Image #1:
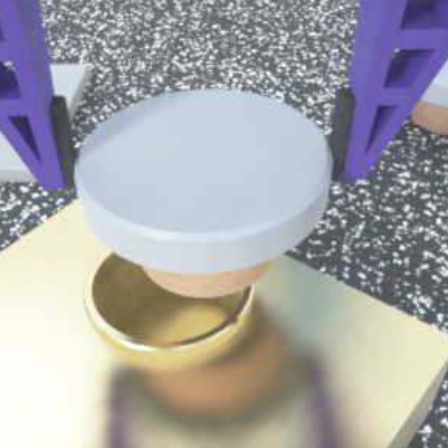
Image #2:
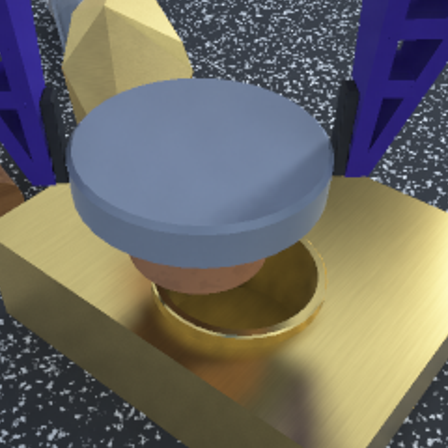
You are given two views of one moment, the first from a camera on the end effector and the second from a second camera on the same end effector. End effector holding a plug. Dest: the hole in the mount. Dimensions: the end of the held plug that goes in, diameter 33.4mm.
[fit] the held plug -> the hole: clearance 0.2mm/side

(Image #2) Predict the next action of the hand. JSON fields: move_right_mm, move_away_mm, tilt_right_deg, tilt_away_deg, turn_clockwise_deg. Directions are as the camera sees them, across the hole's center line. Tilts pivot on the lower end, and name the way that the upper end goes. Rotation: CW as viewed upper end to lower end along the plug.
{"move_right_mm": 8.8, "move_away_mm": 1.8, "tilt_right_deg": 0, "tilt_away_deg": 0, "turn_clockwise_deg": 0}
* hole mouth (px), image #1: (167, 282)
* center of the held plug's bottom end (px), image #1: (206, 248)
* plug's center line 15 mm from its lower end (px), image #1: (203, 190)
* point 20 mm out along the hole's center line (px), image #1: (159, 210)
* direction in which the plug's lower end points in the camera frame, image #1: [0.05, 0.67, 0.74]
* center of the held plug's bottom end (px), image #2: (198, 243)
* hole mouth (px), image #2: (238, 269)
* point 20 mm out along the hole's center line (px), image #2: (245, 194)
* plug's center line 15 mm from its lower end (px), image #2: (199, 182)
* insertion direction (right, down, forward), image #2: [-0.01, 0.67, 0.75]
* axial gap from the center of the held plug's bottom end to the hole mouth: 0.84 cm
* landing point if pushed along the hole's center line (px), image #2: (197, 273)
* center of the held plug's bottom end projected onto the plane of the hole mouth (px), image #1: (208, 276)
